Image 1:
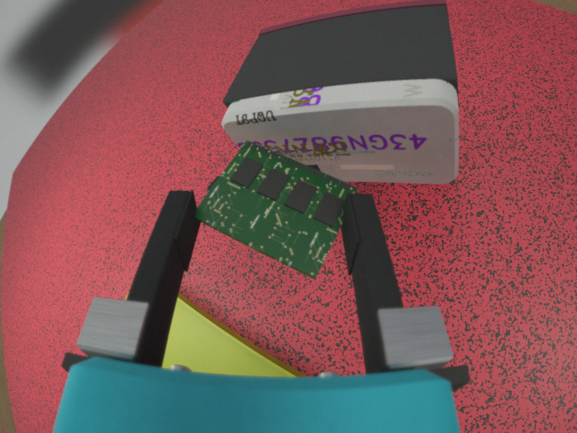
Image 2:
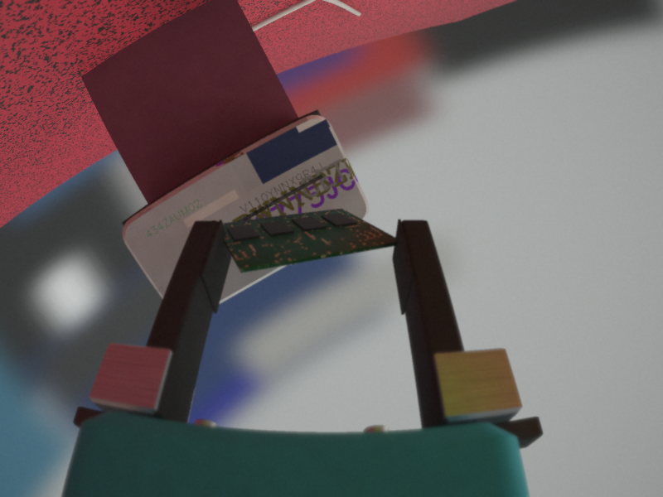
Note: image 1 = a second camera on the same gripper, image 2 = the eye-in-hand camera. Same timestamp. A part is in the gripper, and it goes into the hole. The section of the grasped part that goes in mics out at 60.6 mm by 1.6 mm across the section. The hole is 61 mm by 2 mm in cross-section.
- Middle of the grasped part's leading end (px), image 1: (300,163)
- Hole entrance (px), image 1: (316,153)
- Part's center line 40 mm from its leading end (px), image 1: (260,229)
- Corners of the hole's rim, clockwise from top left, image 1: (266,154), (373,150), (374,153), (268,156)
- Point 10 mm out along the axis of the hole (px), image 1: (312,169)
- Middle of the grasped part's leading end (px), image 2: (282,217)
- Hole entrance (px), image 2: (266,206)
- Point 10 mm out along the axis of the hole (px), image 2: (268,210)
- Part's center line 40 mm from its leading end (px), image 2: (318,246)
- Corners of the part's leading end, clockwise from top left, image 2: (217,223), (339,208), (339,211), (218,227)
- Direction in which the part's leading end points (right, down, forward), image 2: [-0.44, -0.34, 0.83]
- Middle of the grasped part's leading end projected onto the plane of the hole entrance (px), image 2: (279,212)
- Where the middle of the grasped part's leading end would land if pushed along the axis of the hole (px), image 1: (305,146)
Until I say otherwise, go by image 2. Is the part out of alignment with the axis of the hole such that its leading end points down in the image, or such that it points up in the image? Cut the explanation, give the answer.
Up
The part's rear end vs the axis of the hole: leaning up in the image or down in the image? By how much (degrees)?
Down, 5°
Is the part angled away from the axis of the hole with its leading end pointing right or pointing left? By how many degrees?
Left, 12°
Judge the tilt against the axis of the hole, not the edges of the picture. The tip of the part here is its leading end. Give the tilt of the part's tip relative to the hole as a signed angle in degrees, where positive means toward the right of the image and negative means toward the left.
-12°
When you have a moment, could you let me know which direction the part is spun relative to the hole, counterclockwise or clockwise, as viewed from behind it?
Clockwise
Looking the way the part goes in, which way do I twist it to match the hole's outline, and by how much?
Counterclockwise, 26°
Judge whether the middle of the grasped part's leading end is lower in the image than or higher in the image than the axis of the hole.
Lower
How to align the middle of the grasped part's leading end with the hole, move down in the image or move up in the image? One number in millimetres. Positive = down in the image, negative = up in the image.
-3
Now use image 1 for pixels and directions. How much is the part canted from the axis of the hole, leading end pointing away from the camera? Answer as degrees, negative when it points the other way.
4
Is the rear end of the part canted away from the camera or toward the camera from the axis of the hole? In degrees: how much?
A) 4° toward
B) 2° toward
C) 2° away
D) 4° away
A
